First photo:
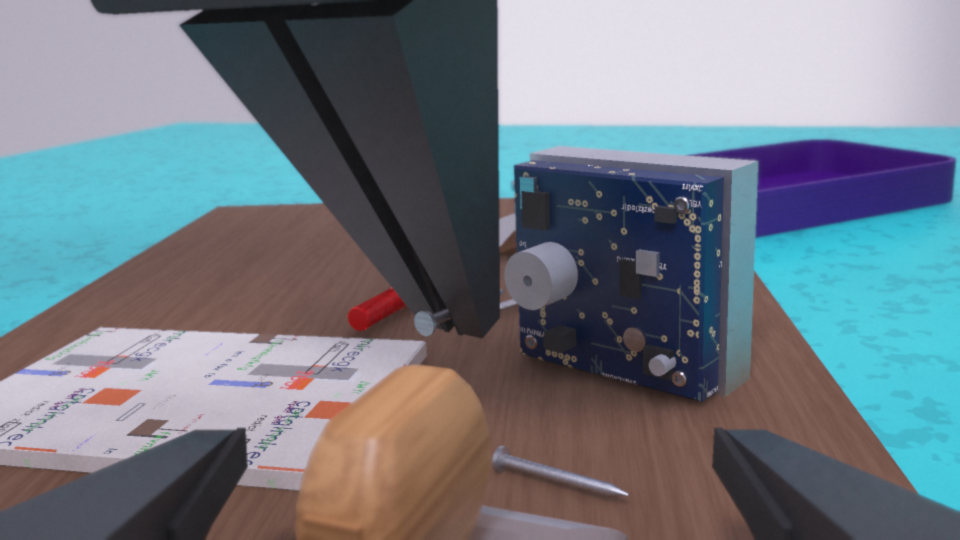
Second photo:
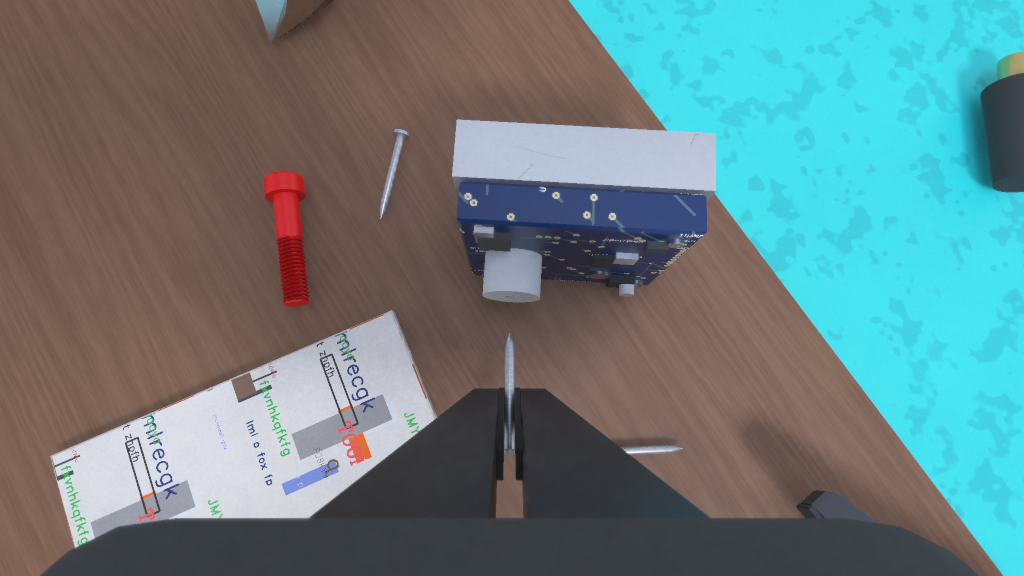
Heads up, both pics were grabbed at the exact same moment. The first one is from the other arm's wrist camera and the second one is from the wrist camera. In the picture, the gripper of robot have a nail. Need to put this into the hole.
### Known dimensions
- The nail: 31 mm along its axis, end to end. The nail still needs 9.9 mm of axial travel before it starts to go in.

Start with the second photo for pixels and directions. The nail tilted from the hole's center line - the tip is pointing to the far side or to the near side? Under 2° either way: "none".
none
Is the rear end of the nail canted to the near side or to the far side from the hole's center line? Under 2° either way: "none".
none
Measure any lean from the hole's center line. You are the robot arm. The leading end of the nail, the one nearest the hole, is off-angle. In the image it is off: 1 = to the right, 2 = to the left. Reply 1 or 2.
2
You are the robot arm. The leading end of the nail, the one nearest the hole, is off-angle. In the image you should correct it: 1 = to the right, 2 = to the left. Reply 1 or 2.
1
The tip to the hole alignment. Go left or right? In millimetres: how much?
0 mm
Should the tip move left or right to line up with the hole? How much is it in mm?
0 mm
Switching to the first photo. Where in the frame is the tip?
(504, 290)
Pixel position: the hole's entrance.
(527, 281)
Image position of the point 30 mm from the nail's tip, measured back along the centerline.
(426, 322)
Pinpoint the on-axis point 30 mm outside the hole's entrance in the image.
(449, 312)
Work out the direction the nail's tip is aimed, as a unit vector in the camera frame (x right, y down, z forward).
[0.61, -0.23, 0.76]
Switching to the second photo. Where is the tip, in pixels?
(509, 333)
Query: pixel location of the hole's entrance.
(511, 296)
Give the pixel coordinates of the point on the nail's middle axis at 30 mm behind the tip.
(509, 449)
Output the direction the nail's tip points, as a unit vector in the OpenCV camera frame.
[0.00, -0.97, 0.23]
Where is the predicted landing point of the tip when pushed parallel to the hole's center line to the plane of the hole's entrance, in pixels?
(511, 296)
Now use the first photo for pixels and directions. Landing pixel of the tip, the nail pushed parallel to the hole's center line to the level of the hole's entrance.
(528, 280)
